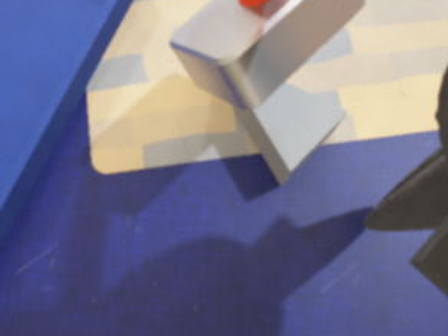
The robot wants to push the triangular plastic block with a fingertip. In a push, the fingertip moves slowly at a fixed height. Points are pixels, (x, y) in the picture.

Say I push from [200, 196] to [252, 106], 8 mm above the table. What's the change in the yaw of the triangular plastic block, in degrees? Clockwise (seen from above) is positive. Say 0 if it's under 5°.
36
